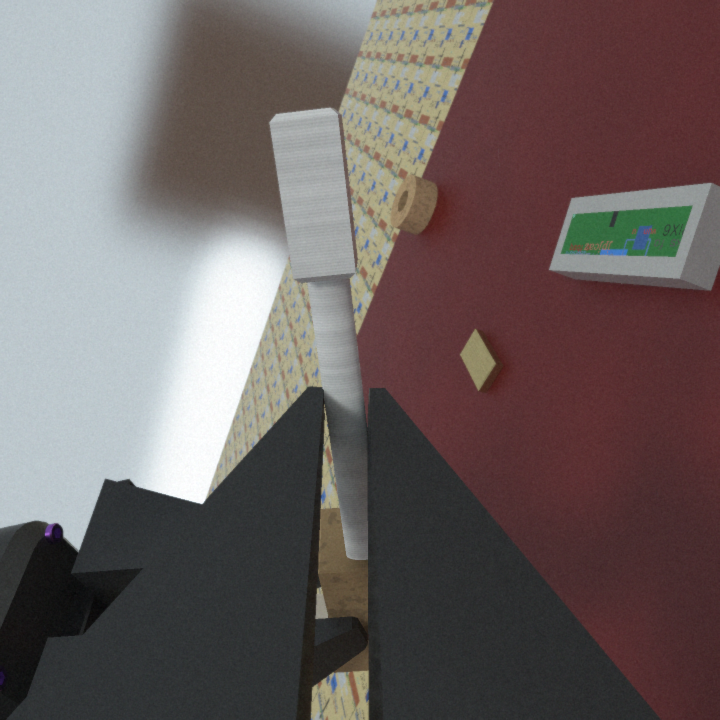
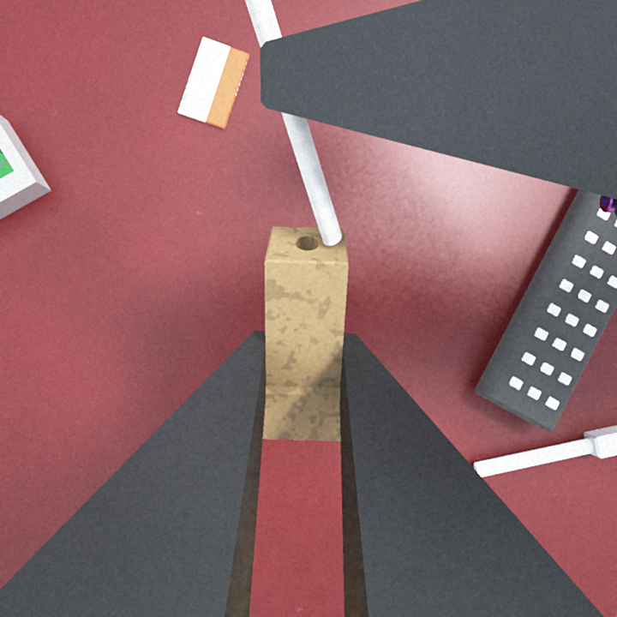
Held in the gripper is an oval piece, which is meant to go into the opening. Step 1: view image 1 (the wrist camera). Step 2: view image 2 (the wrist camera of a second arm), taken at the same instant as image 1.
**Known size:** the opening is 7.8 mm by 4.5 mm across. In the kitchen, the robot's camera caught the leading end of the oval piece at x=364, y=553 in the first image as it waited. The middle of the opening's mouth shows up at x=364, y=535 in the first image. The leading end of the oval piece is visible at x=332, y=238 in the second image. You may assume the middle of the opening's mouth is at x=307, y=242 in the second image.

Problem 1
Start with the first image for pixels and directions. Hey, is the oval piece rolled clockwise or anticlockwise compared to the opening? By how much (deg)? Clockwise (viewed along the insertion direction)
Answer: Clockwise, 1.4 degrees
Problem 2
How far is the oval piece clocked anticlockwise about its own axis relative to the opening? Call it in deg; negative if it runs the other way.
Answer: -1.4
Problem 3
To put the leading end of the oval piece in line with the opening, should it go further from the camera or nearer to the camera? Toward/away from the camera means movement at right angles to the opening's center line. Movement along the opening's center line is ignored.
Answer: Further
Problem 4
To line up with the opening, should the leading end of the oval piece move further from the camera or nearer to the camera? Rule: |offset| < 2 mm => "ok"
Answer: Further
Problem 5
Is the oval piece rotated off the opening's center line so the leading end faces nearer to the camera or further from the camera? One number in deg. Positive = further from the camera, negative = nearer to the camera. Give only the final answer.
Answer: -19.1
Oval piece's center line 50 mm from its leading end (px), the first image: x=332, y=308
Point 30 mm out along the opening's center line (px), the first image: x=349, y=434
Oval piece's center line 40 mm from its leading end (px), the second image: x=262, y=14
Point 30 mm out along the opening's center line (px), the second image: x=312, y=76
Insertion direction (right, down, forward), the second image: [-0.03, 0.88, 0.47]
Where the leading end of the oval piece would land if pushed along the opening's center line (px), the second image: x=332, y=243
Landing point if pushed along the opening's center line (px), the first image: x=364, y=556
